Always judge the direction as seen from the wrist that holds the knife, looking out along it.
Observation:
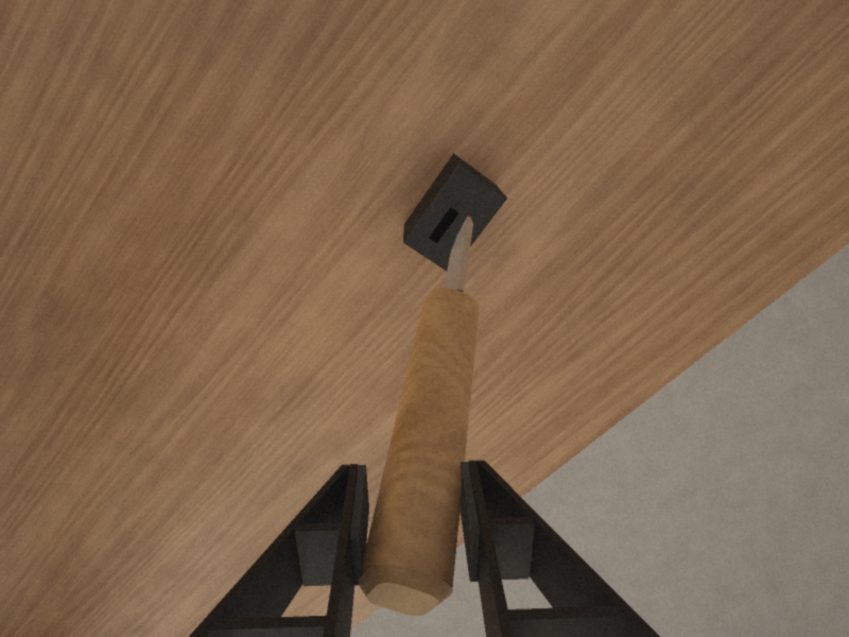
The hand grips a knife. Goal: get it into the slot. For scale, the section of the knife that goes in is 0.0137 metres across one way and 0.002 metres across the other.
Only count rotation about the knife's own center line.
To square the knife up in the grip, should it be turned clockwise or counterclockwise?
counterclockwise
